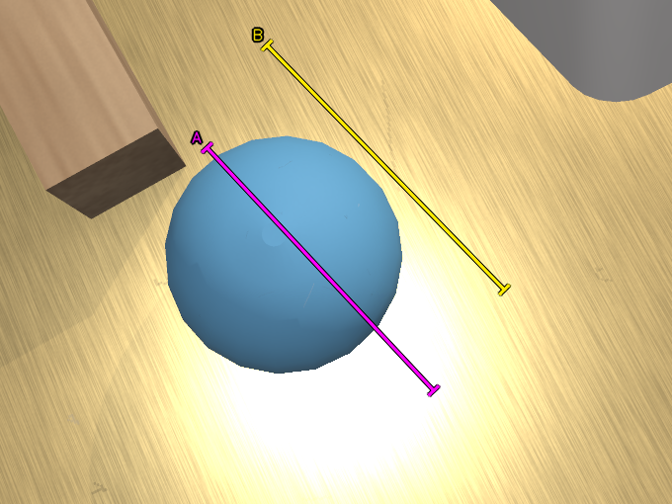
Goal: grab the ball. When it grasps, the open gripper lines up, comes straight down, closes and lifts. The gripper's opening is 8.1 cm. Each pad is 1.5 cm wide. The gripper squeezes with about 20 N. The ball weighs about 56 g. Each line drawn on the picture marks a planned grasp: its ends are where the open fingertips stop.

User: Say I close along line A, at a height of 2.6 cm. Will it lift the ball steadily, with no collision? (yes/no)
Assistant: yes
